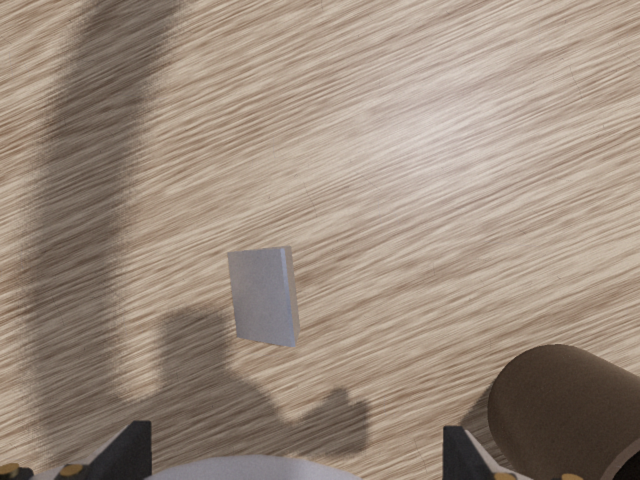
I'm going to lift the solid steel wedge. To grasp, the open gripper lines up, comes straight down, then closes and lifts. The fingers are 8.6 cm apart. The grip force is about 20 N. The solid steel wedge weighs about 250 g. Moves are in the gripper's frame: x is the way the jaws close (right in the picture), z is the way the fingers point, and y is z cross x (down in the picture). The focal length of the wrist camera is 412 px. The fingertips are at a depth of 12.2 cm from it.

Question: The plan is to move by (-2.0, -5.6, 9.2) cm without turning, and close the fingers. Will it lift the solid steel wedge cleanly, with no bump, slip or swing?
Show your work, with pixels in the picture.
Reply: Open fingertips: (189, 249) and (355, 250)
Their height above the table: 1.8 cm
Way in: clear.
The fingers overlap it by 1.5 cm from their tips.
Width at the pads: 1.8 cm
Once gripped, the pads press on it about 25° from head-on.
Weight: about 250 g
Center of mass: (270, 293), 2.2 cm horizontally from the middle of where it's gripped
That's more twist than the pads can resist.
Answer: No.

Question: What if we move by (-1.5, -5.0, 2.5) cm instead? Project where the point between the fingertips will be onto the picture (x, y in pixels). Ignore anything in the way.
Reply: (258, 277)

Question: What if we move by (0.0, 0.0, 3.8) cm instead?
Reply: (304, 402)

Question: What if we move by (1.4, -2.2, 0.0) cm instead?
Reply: (343, 384)

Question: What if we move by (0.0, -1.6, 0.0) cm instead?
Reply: (296, 402)
